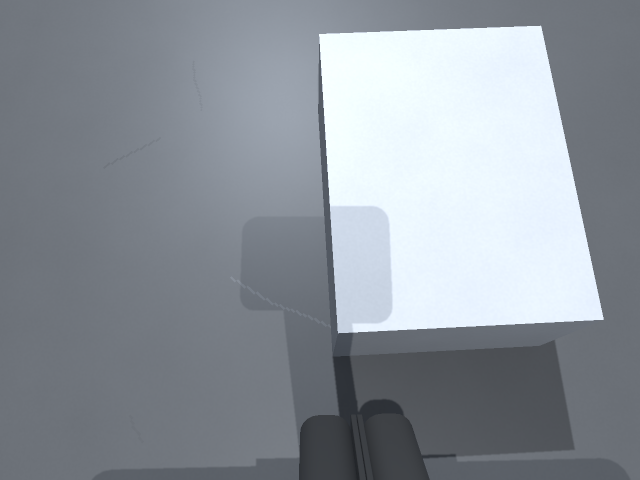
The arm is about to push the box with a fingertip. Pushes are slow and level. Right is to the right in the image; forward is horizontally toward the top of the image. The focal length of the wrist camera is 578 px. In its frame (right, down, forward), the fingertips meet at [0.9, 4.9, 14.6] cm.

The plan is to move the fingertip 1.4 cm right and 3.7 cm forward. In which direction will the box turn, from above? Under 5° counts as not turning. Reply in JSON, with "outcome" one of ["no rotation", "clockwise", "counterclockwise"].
{"outcome": "no rotation"}

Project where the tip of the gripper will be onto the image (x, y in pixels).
[405, 288]

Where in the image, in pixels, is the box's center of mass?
[433, 196]
